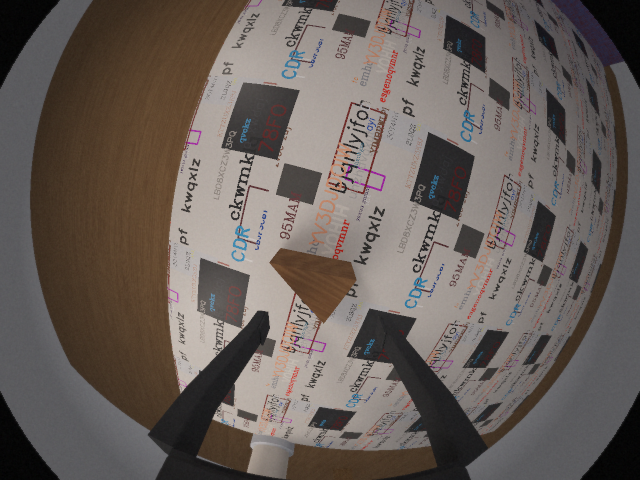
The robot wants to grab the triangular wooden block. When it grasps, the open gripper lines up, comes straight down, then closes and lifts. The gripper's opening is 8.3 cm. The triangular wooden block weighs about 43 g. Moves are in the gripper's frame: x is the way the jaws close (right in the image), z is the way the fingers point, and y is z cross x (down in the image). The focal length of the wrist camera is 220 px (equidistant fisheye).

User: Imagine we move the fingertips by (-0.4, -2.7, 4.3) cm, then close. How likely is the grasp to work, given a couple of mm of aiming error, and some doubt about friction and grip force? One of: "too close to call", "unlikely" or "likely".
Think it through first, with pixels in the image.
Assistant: Open fingertips: (274, 268) and (366, 271)
Their height above the table: 2.0 cm
Way in: clear.
The fingers overlap it by 2.5 cm from their tips.
Width at the pads: 6.2 cm
Once gripped, the pads press on it about 15° from head-on.
Weight: about 43 g
Center of mass: (317, 279), 1.0 cm horizontally from the middle of where it's gripped
The pads can hold that.
Answer: likely
